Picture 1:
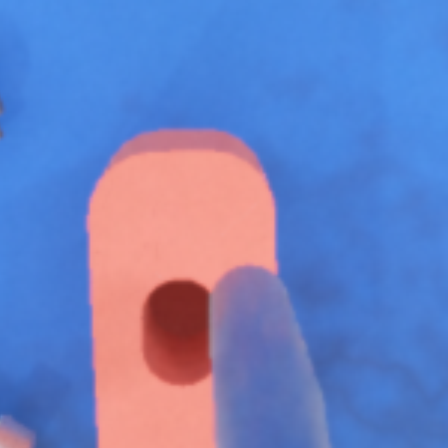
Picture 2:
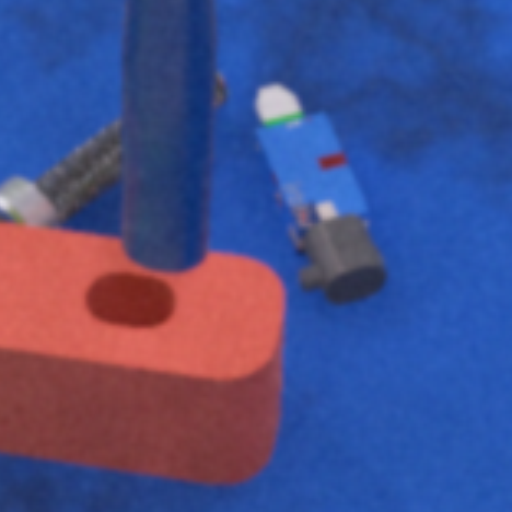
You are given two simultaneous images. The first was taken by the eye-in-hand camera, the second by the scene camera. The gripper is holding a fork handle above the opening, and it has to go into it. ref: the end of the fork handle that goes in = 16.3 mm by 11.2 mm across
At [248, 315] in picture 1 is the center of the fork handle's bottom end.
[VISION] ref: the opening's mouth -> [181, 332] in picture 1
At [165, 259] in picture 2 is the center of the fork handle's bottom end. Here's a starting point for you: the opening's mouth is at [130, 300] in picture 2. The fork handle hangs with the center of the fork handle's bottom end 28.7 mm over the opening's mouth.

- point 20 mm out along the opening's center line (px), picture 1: [180, 364]
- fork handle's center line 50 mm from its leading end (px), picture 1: [264, 407]
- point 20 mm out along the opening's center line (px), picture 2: [128, 238]
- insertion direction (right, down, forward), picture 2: [-0.01, 0.59, 0.81]
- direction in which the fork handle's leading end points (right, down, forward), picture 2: [-0.03, 0.59, 0.81]
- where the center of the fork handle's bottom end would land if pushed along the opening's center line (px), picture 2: [167, 348]
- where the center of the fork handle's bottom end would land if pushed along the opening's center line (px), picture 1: [242, 276]

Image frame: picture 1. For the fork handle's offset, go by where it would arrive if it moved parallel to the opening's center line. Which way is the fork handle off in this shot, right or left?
It's off to the right.

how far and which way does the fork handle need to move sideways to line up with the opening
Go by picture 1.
10.3 mm left

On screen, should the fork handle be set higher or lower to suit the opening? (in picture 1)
lower

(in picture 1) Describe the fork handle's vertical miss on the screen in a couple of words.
Too far up

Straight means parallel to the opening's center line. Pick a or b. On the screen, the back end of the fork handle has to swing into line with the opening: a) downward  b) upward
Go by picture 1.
a

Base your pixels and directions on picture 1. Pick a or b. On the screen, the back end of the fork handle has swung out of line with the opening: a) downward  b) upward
b

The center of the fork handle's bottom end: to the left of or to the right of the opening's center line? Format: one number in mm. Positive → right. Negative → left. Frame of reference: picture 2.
6.9
